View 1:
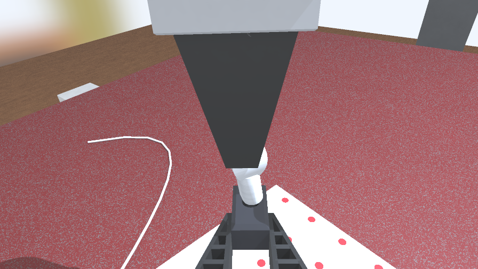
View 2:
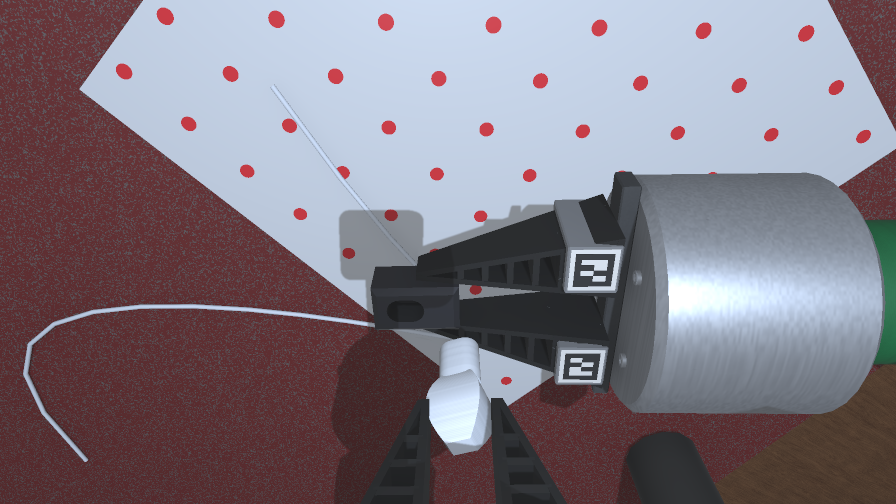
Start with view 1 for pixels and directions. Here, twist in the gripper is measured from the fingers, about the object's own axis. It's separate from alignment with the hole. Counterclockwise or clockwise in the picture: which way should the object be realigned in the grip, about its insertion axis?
clockwise
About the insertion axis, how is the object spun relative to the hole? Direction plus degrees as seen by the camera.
CCW 19°
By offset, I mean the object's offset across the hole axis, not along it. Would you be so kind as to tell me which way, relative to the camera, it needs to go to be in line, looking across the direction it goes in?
Away from the camera
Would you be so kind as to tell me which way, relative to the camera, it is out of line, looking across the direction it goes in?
Toward the camera
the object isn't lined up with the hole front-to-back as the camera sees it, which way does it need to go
back, away from the camera
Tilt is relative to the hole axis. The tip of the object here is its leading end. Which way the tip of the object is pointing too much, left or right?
It points too much to the right.
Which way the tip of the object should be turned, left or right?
It should be turned to the left.
